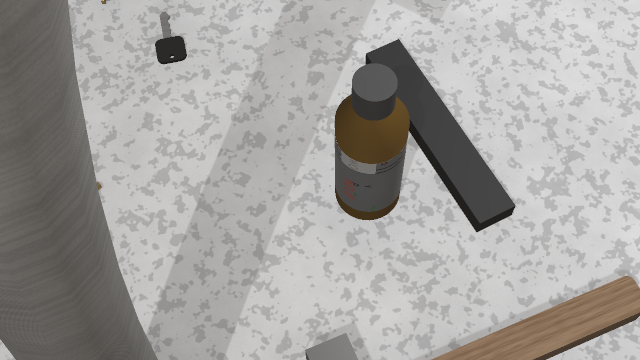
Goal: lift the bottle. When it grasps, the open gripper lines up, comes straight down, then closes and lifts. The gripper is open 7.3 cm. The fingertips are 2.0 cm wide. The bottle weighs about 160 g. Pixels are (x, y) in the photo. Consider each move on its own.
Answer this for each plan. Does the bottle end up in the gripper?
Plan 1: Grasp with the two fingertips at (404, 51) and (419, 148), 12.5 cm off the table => No
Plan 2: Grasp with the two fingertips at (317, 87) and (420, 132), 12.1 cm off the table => Yes
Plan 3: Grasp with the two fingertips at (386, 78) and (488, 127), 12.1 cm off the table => No
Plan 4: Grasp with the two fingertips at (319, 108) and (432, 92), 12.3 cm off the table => Yes
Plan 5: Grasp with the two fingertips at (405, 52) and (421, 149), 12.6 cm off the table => No
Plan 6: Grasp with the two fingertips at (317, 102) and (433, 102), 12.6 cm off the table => Yes
